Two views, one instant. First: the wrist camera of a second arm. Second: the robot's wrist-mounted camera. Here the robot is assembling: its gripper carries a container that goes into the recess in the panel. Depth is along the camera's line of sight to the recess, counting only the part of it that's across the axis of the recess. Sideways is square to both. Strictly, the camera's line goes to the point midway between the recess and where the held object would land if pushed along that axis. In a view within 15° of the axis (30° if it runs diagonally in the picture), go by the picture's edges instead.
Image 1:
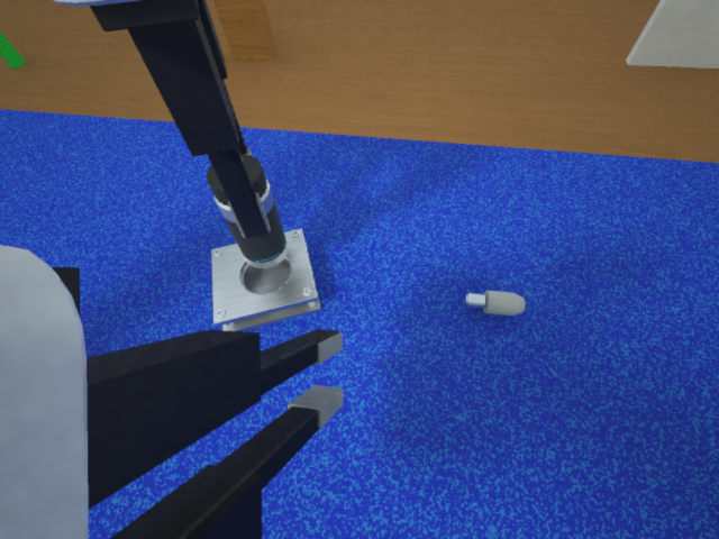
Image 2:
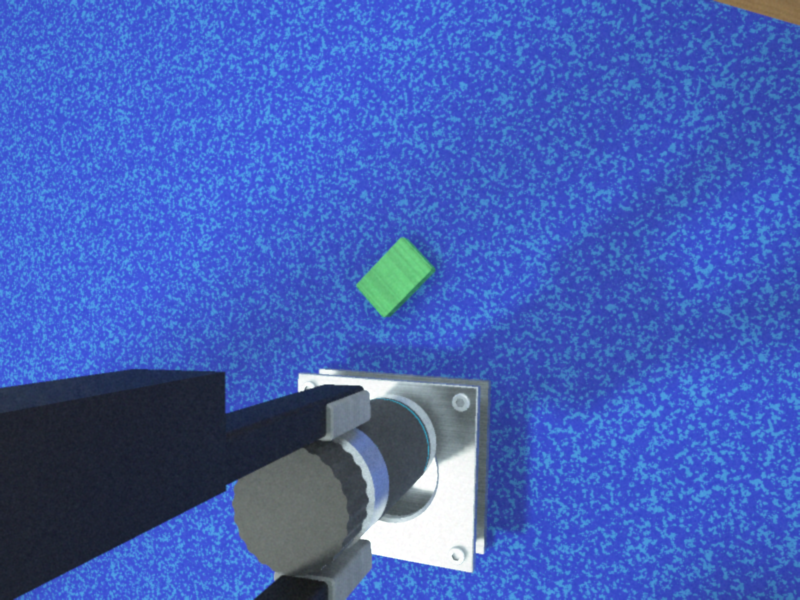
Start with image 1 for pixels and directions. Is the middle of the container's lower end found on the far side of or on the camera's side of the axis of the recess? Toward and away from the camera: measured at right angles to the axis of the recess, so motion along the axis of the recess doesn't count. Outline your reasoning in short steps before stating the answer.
Image 1: leading end at (266, 251), recess at (265, 271)
Image 2: leading end at (393, 438), recess at (388, 470)
Let g be the gap along the axis, d the offset away from image 1's camera, and s the offset to the right in image 1
s ≈ 6.8 mm
In image 1 it looks 12.4 mm out along the axis: 0.6 g + 0.8 d - 0.02 s = 12.4
In image 2 it looks -7.3 mm out along the axis: 0.44 g - 0.35 d - 0.82 s = -7.3
Solving: g = 5.4 mm, d = 11.7 mm
=> Far side
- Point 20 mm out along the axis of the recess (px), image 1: (257, 255)
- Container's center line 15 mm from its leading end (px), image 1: (261, 239)
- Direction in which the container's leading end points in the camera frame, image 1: [0.01, 0.54, 0.84]
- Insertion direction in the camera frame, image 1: [0.05, 0.54, 0.84]
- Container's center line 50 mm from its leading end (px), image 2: (333, 479)
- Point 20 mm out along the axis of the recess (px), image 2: (366, 485)
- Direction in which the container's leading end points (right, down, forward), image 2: [0.31, 0.00, 0.95]
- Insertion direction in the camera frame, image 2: [0.35, 0.01, 0.94]
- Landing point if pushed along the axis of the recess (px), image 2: (399, 435)
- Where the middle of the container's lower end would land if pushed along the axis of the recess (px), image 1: (268, 256)
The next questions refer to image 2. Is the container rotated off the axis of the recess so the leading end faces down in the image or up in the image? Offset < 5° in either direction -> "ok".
ok
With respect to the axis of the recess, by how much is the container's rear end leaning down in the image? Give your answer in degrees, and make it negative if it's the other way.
1
